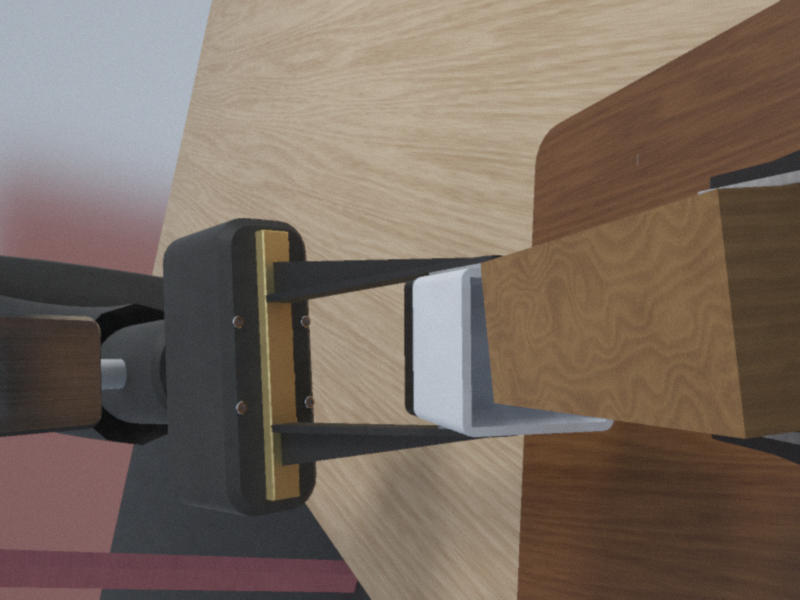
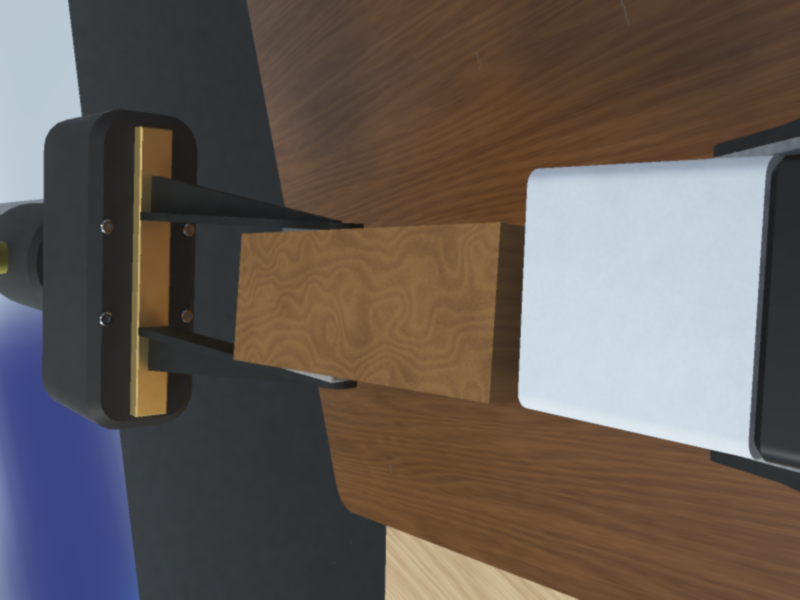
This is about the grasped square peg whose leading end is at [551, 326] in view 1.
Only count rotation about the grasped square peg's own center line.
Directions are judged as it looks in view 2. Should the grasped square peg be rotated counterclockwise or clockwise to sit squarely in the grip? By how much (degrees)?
5 degrees counterclockwise
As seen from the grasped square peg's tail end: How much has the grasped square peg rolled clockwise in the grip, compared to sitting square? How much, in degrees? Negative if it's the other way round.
-5
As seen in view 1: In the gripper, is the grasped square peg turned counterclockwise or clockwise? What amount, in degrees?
5 degrees counterclockwise
